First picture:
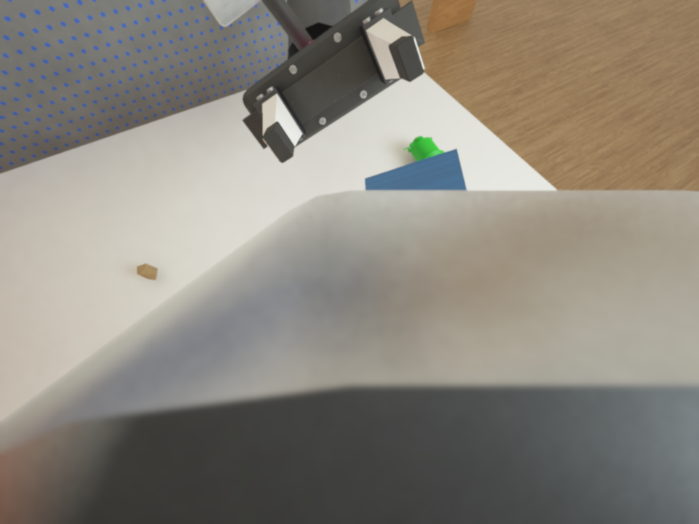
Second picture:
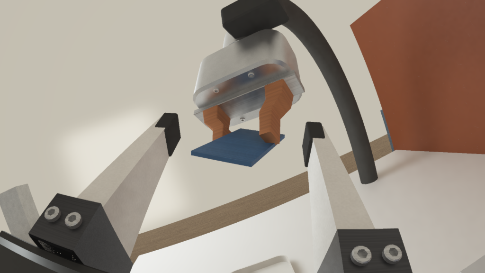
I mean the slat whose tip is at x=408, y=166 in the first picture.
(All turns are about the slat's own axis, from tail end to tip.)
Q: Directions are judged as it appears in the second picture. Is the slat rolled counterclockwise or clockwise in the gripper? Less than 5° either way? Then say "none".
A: Clockwise
